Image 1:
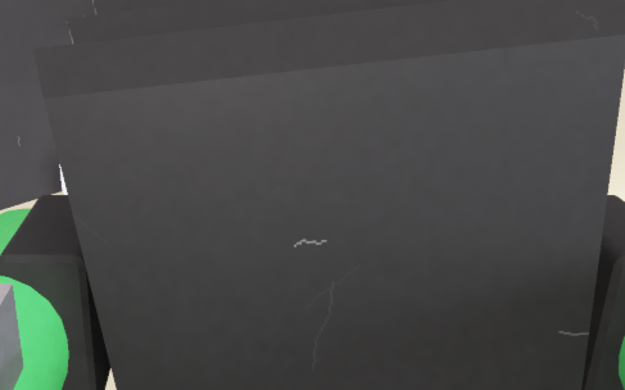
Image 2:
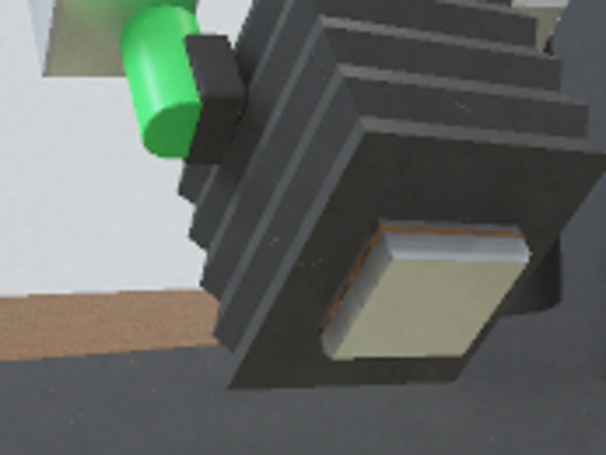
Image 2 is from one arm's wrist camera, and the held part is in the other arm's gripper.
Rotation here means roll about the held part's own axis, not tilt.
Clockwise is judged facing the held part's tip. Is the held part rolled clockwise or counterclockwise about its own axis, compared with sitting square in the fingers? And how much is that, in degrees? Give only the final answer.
Clockwise, 7°
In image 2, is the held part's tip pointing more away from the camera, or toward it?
Toward
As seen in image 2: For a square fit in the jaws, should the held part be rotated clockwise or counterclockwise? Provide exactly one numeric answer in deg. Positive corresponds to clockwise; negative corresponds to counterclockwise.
-7
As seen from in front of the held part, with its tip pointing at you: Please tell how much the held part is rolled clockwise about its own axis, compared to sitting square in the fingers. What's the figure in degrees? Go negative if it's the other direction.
7
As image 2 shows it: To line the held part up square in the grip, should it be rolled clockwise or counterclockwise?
Counterclockwise
